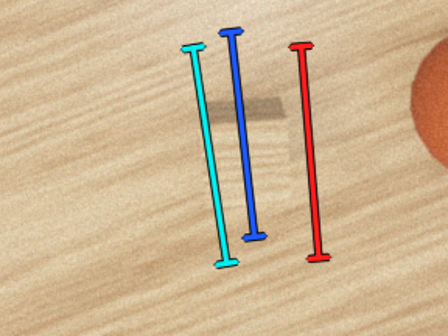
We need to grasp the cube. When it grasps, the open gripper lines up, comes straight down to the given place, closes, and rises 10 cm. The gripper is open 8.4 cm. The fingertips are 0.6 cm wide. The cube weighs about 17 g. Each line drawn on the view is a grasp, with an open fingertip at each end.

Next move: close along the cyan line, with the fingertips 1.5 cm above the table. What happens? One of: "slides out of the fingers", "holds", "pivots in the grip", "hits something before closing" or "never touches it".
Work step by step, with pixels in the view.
Open fingertips: (193, 47) and (226, 263)
Way in: clear.
The fingers overlap it by 1.5 cm from their tips.
Width at the pads: 2.9 cm
Once gripped, the pads press on it head-on.
Weight: about 17 g
Center of mass: (244, 149), 1.4 cm horizontally from the middle of where it's gripped
The pads can hold that.
Answer: holds
